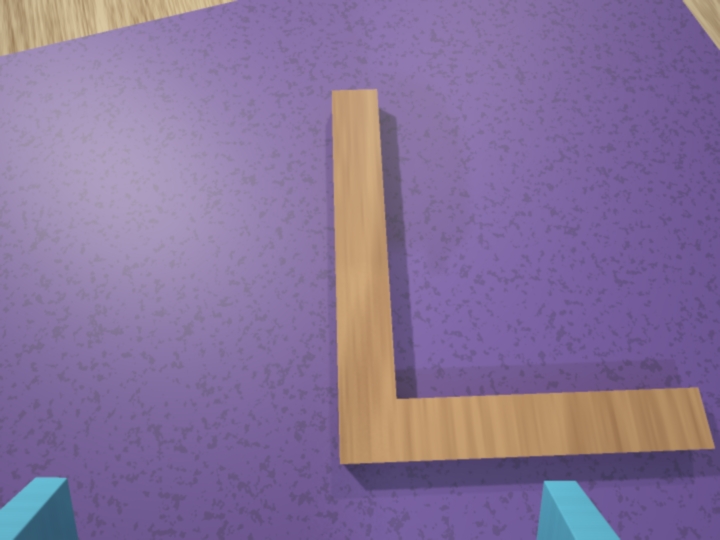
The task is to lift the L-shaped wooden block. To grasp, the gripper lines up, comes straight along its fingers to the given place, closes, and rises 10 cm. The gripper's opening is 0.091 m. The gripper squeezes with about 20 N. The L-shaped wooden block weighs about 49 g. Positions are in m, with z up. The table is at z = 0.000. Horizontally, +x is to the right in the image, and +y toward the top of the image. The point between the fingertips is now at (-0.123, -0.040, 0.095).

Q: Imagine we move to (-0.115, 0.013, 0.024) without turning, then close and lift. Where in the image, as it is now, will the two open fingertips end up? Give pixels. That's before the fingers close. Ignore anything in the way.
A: (232, 336) and (474, 337)

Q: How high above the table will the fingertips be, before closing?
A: 0.024 m

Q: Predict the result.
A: The fingers miss it, and close on air.

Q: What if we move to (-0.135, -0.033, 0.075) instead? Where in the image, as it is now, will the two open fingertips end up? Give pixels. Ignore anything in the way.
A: (79, 476) and (454, 479)

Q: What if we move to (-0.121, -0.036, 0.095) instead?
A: (90, 501) and (545, 504)

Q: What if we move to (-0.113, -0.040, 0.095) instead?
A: (124, 525) and (586, 528)
